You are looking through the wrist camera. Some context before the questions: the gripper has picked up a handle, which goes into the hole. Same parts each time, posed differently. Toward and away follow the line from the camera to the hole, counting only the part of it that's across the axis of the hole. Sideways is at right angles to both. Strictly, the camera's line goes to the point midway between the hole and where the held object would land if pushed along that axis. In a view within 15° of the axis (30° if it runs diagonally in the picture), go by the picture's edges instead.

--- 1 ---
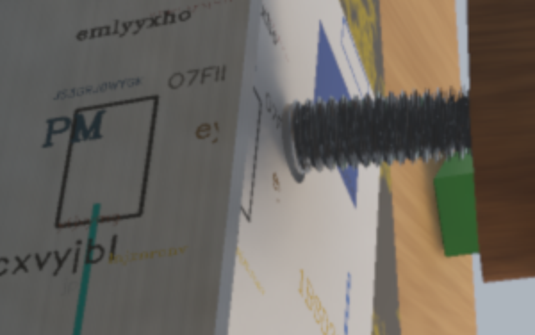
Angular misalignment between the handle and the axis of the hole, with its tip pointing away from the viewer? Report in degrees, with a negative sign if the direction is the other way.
-6
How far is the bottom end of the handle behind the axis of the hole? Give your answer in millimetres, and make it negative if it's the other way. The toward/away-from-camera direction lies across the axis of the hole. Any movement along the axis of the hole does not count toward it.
-1.8
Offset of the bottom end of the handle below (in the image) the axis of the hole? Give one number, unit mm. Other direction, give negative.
-0.6
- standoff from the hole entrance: 0.8 mm

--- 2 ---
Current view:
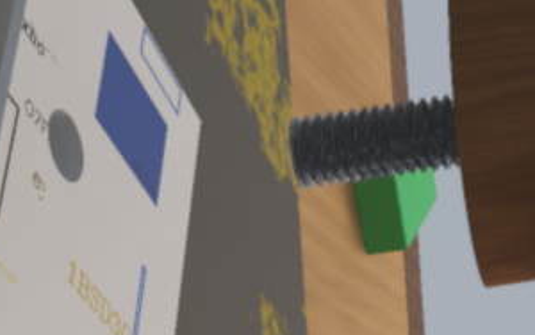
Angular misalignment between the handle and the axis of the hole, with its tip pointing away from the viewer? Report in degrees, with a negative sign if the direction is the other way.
-3
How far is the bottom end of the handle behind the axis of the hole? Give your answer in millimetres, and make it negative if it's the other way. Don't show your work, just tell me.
-4.9
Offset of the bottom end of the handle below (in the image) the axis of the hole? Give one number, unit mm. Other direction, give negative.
4.8
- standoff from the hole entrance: 29.8 mm

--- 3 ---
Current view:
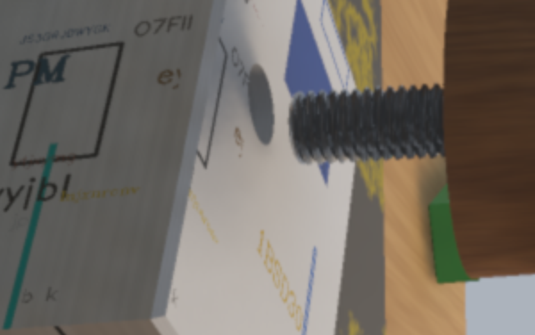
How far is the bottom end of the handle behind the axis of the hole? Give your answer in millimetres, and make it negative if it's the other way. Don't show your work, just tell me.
2.5
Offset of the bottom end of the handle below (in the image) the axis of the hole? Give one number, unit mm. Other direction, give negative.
3.0
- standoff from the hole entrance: 3.1 mm

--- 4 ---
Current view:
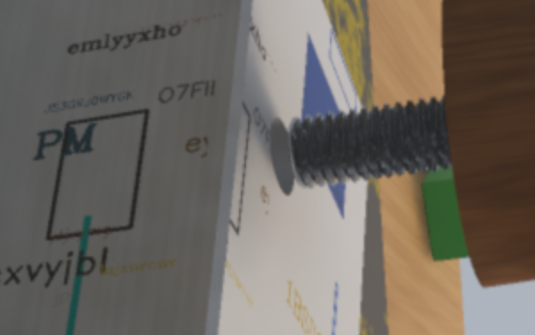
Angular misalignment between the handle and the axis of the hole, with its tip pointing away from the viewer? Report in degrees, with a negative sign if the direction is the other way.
0
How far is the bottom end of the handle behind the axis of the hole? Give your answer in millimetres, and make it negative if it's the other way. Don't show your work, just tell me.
-0.1
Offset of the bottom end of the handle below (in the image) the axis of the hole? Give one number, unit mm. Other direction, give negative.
-0.1
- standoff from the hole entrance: 1.8 mm

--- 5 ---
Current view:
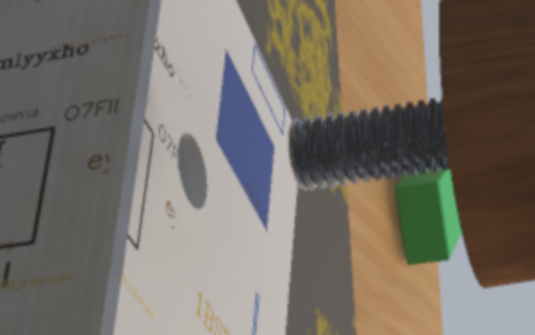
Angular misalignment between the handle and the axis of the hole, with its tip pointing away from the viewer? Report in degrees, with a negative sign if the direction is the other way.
0
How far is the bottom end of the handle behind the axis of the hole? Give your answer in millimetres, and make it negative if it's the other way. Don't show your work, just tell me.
0.0
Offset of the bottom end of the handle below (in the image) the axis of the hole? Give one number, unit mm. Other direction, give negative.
0.0
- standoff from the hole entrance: 12.7 mm

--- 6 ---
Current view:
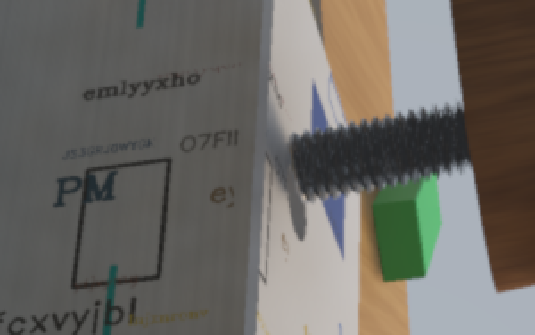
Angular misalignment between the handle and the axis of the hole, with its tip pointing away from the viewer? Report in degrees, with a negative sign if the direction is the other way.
-2
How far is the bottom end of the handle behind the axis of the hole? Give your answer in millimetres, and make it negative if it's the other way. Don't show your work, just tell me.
-3.3
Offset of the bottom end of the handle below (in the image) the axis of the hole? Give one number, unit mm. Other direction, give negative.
-3.6
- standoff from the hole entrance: 1.2 mm

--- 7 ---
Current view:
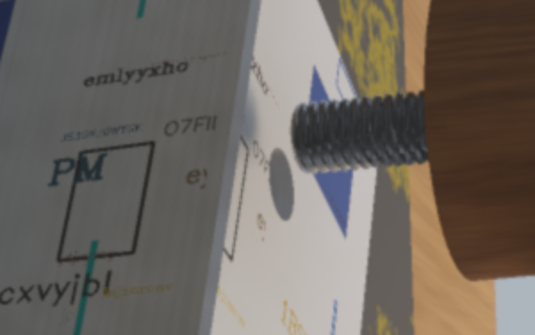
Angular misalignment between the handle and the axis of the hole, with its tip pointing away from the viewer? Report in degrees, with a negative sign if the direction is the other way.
4
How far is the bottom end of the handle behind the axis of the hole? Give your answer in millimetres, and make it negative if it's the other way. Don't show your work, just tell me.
-4.3
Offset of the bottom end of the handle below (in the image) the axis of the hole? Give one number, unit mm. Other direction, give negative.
-4.7
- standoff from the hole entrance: 4.7 mm

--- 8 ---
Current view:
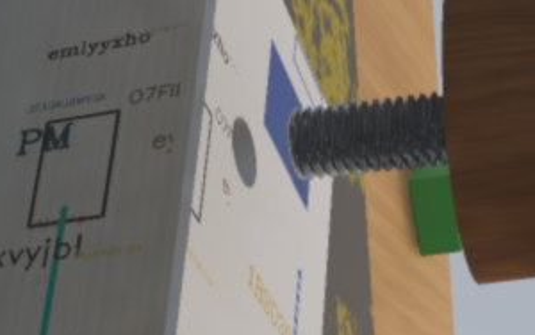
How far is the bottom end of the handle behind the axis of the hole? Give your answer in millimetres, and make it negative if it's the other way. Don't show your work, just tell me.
-11.7
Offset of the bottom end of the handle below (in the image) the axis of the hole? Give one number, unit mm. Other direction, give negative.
0.0
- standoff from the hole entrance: 10.3 mm
